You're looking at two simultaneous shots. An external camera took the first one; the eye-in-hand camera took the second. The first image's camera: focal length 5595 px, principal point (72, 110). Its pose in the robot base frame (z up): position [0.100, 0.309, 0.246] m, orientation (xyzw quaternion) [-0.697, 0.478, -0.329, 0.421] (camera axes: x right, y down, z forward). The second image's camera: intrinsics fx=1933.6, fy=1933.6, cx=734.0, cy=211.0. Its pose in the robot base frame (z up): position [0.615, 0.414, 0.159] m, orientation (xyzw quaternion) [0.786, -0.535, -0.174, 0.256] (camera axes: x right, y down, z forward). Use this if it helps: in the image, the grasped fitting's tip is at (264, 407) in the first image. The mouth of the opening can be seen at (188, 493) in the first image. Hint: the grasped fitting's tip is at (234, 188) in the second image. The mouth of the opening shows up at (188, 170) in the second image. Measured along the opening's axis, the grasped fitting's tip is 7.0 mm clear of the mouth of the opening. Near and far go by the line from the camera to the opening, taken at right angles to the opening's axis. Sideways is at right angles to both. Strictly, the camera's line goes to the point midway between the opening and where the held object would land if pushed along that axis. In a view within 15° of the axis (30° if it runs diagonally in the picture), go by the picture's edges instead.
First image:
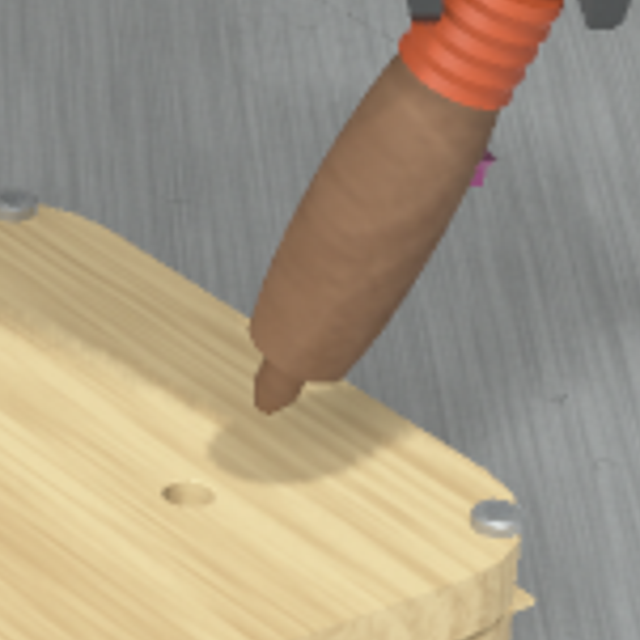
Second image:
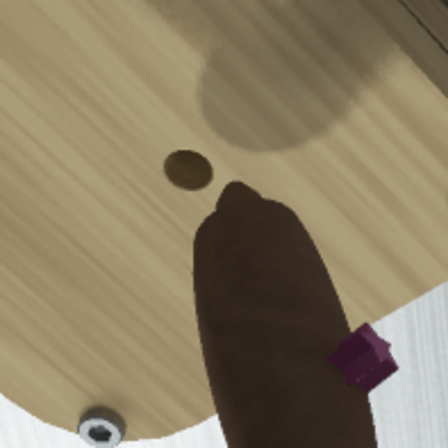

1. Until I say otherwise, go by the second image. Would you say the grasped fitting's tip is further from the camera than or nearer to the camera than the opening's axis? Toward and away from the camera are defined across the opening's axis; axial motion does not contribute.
Nearer

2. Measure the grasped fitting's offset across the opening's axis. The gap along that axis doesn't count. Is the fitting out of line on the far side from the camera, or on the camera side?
On the camera side, 5 mm.

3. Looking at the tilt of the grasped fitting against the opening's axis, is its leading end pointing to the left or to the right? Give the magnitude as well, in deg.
Left, 22°

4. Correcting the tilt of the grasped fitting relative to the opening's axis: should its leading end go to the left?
No

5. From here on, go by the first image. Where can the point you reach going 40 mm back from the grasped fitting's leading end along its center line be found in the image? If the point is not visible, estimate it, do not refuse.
(471, 42)

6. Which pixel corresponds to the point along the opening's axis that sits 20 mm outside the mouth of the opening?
(204, 285)

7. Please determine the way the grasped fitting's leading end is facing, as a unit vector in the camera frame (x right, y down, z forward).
[-0.41, 0.77, 0.49]

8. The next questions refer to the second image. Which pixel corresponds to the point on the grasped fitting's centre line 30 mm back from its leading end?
(302, 435)

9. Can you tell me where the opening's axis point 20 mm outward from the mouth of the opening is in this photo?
(133, 306)

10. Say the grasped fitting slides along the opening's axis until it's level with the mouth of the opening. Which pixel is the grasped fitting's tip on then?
(250, 144)

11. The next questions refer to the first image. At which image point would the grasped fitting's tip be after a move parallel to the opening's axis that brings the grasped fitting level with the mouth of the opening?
(258, 479)

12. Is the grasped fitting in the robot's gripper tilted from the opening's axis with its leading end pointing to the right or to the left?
Left

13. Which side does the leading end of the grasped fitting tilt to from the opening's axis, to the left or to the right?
Left

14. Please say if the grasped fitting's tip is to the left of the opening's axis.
No

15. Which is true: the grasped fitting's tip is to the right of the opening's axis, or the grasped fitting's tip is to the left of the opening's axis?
Right
